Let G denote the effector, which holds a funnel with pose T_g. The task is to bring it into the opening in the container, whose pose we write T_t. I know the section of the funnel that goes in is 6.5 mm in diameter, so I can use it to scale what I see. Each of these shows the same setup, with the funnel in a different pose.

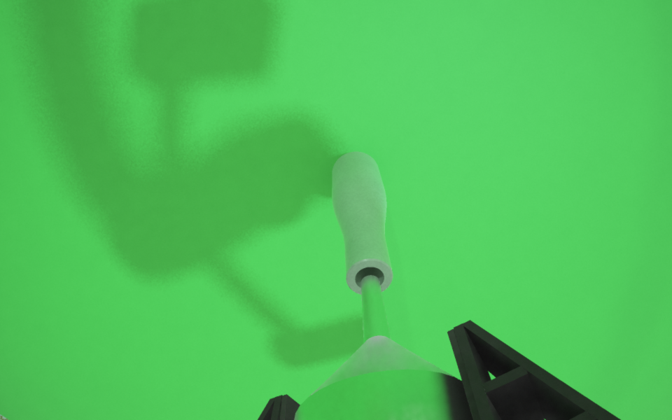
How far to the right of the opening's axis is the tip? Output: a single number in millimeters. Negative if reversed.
0.0
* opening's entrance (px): (369, 278)

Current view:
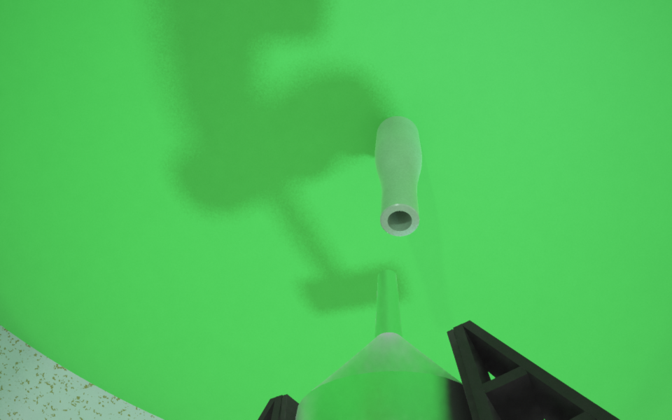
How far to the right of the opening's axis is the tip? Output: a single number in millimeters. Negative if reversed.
-3.6
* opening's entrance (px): (399, 221)

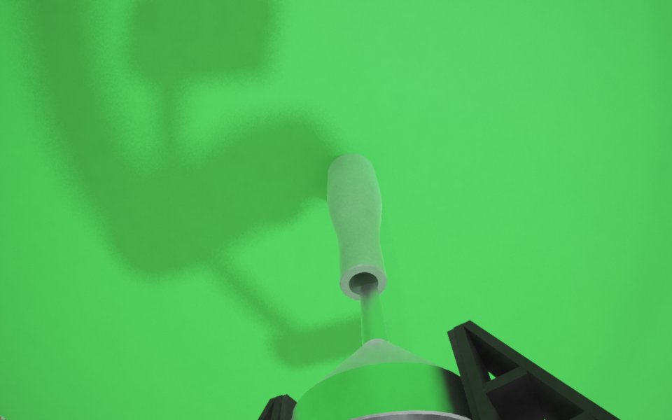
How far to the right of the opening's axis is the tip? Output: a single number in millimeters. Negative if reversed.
1.3
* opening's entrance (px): (363, 283)

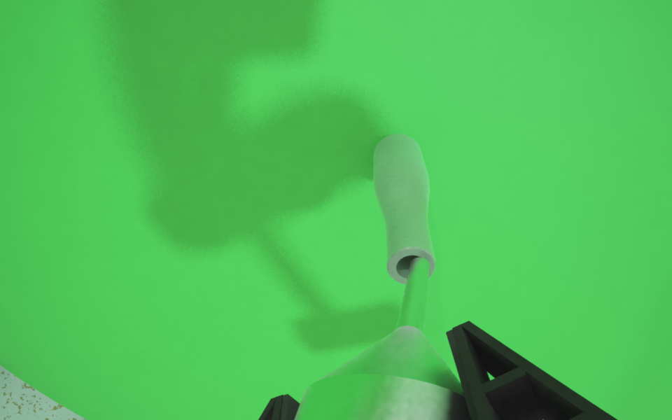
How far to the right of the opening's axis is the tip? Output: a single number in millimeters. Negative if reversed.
2.4
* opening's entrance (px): (411, 267)
